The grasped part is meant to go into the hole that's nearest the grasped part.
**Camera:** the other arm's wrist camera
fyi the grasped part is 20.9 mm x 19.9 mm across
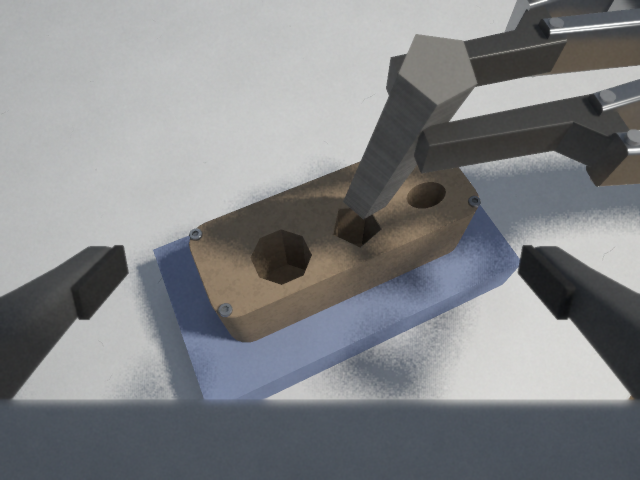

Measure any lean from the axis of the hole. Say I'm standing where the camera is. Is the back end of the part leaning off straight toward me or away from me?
Toward
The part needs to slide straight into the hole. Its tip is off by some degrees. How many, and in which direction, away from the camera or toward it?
13 degrees, away from the camera.
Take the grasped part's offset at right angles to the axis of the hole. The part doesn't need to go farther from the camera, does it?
No, it doesn't.
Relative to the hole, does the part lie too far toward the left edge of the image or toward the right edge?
It lies too far toward the right edge.
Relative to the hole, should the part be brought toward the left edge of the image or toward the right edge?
It should be brought toward the left edge.
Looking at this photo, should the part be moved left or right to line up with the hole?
It should be moved left.
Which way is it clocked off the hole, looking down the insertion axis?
Clockwise
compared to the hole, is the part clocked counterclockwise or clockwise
clockwise
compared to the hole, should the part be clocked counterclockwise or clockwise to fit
counterclockwise
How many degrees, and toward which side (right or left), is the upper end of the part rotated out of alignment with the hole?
8° to the right
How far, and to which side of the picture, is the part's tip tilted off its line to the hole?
8° to the left
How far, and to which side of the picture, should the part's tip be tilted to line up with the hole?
8° to the right
